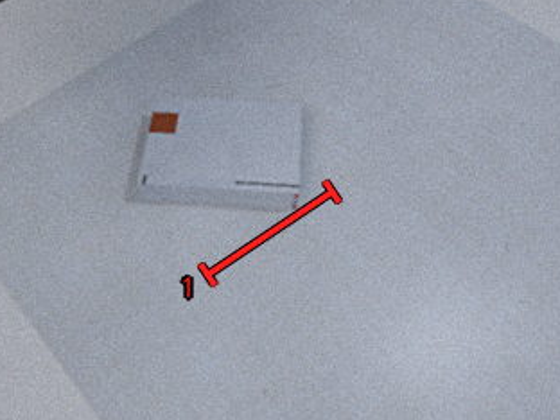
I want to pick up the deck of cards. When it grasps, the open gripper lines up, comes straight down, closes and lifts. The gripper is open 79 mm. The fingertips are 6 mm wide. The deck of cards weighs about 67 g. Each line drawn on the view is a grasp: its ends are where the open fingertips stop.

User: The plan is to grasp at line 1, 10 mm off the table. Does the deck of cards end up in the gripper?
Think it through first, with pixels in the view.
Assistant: Open fingertips: (207, 274) and (332, 191)
Way in: clear.
Between the pads: nothing. They close 4 mm to the side of it.
Answer: No
